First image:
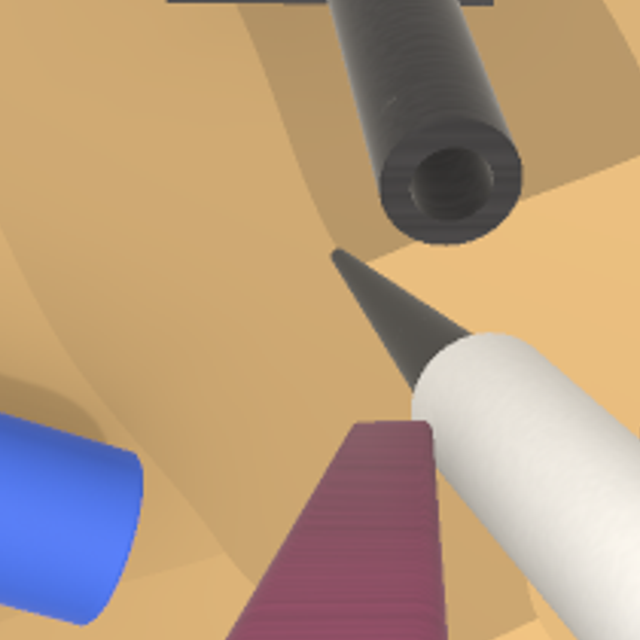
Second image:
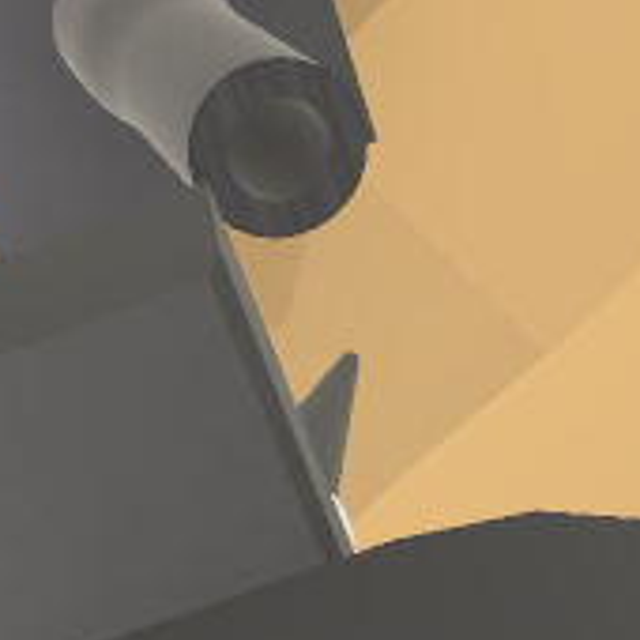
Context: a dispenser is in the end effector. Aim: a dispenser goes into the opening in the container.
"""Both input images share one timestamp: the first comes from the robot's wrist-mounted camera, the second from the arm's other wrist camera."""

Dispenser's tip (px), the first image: [338, 256]
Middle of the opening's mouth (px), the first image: [452, 184]
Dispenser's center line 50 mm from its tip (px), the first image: [481, 402]
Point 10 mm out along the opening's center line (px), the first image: [466, 230]
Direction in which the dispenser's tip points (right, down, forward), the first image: [-0.26, -0.27, 0.93]
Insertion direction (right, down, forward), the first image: [-0.15, -0.55, 0.82]
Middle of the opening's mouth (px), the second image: [278, 149]
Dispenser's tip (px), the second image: [349, 361]
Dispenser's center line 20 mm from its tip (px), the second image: [320, 423]
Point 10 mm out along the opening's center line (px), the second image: [300, 167]
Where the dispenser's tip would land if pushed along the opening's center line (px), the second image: [305, 311]
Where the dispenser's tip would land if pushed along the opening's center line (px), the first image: [319, 167]
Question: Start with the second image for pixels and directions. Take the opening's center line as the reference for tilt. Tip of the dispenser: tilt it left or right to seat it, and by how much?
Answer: Left by 18.4°
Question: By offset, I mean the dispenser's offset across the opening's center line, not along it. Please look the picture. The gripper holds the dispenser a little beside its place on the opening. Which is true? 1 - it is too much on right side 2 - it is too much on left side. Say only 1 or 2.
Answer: 1
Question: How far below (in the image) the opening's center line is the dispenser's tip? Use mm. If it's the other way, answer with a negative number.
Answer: 14.9
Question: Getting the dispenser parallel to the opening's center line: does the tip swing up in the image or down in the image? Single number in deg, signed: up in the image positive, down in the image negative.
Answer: -0.1
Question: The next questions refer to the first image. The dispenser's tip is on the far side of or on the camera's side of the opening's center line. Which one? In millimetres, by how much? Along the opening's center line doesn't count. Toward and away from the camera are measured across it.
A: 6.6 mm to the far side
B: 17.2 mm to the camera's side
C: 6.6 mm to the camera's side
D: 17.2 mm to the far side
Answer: C
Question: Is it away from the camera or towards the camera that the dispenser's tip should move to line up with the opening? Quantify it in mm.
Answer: Away, 6.6 mm
